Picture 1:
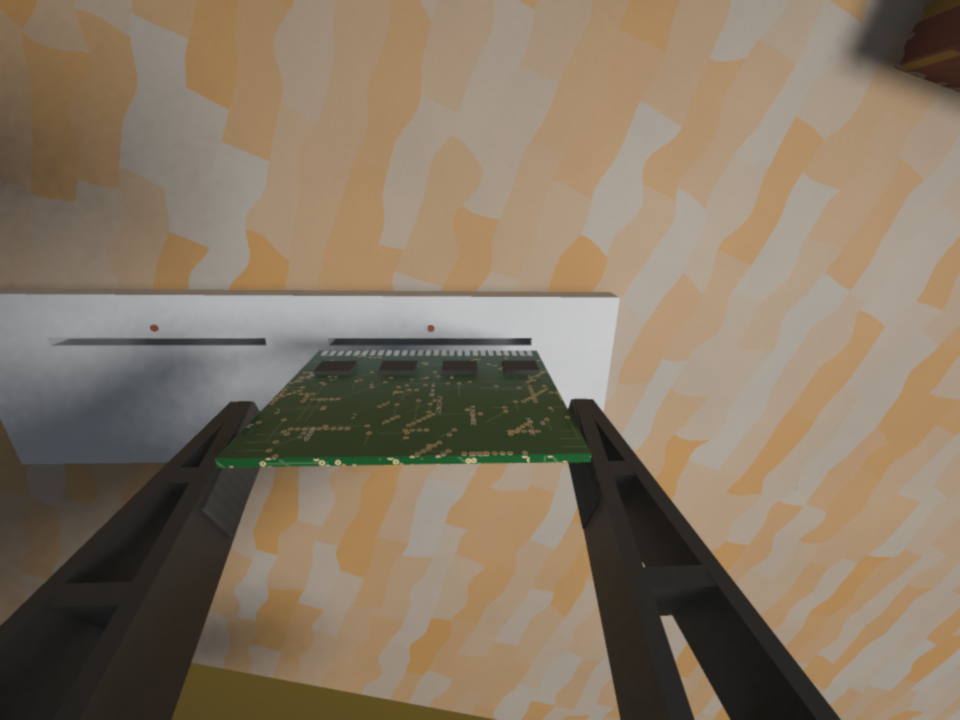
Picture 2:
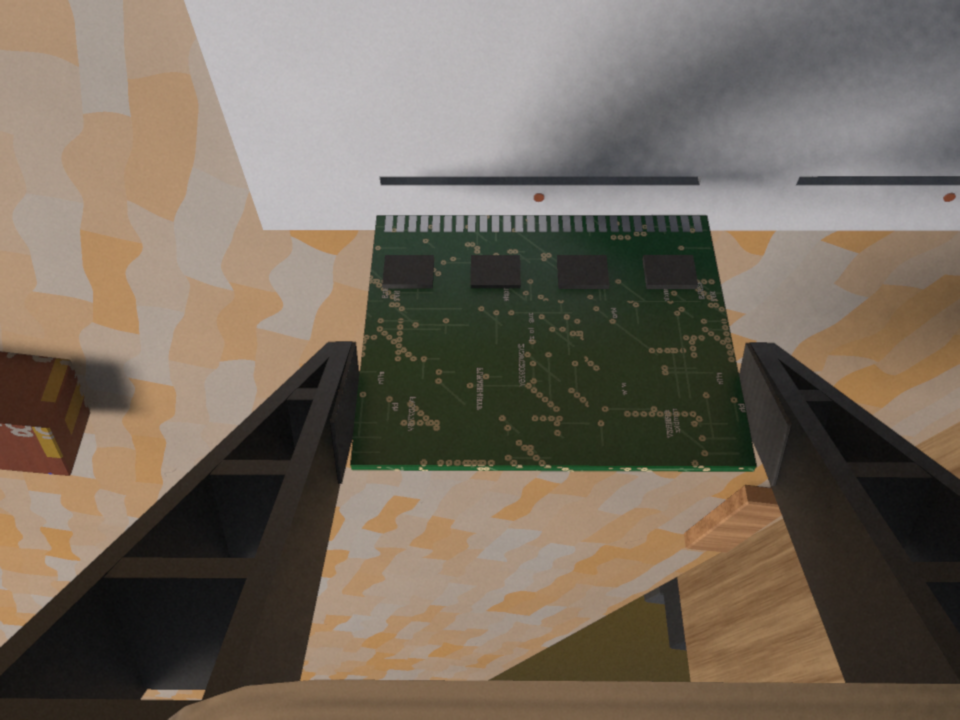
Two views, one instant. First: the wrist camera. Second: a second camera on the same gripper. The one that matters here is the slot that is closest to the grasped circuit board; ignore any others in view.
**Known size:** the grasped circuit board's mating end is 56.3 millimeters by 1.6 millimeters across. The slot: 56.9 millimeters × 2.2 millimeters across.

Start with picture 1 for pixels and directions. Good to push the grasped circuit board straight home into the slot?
Yes. It's lined up and straight, so guide it straight in.
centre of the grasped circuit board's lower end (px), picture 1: [429, 353]
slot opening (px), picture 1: [431, 341]
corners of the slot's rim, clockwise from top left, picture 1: [329, 337], [530, 337], [530, 345], [330, 345]
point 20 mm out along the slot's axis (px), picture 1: [425, 368]
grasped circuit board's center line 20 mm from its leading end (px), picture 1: [423, 385]
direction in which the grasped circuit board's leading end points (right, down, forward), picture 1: [-0.05, -0.36, 0.93]
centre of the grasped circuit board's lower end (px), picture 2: [541, 217]
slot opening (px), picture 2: [540, 180]
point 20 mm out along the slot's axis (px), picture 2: [544, 268]
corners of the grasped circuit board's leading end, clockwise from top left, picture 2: [381, 213], [702, 213], [700, 220], [382, 220]
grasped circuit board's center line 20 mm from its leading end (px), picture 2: [545, 311]
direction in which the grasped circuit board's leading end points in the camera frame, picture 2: [0.01, -0.84, 0.55]
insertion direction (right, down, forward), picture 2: [0.01, -0.84, 0.55]
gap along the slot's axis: 9 mm
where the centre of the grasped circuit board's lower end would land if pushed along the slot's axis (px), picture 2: [539, 180]
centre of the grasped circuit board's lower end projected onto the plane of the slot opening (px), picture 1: [431, 342]
